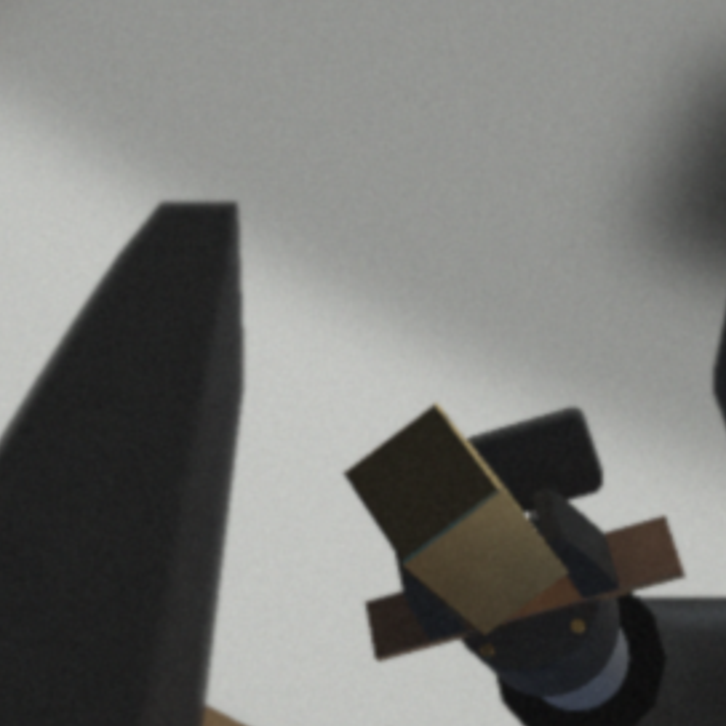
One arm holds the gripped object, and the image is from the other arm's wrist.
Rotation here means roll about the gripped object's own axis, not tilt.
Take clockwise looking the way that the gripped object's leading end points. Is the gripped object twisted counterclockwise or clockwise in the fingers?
clockwise

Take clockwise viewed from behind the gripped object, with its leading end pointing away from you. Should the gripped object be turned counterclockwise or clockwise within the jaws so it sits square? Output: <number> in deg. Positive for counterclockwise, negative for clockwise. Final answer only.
21.2

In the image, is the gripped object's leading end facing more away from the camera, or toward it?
toward
